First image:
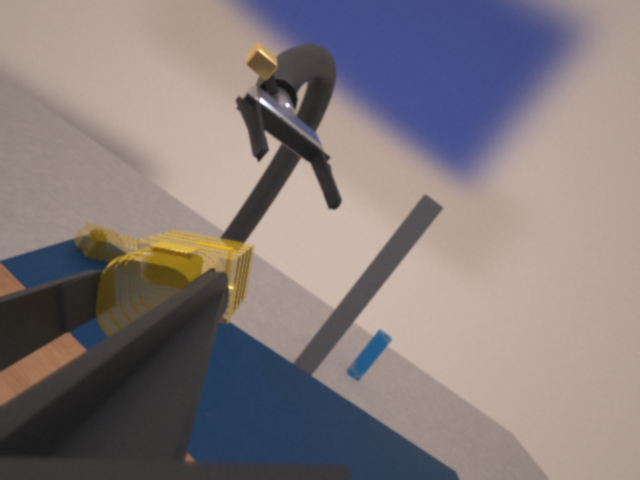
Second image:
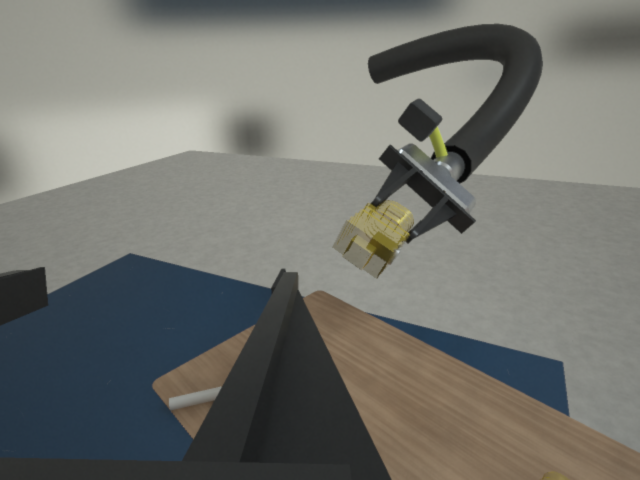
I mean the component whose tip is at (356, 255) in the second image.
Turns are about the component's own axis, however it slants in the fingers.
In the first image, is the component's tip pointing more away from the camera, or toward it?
away
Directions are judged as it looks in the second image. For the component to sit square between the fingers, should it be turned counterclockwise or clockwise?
clockwise
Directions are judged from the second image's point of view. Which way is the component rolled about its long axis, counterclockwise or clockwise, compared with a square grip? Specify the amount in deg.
11° counterclockwise
